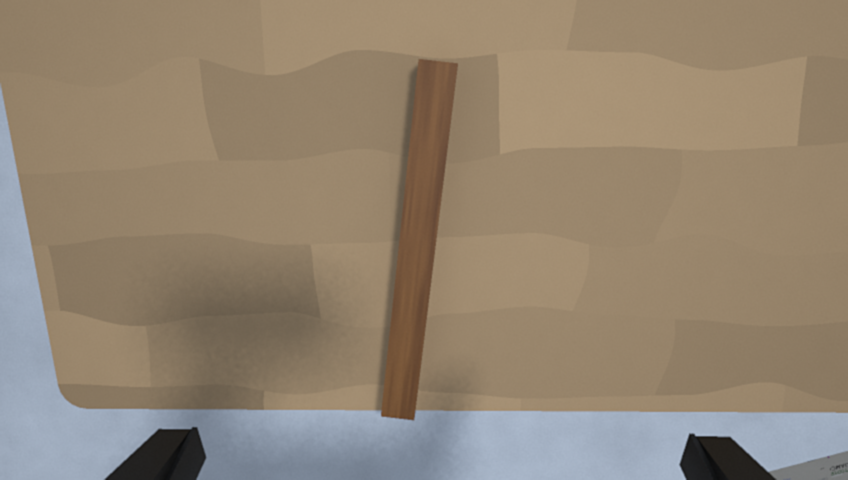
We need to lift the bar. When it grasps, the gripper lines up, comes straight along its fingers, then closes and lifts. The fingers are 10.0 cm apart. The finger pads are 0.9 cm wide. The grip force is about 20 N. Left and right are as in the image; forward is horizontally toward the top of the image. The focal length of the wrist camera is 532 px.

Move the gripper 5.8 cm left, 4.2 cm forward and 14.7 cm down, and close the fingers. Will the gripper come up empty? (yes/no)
yes
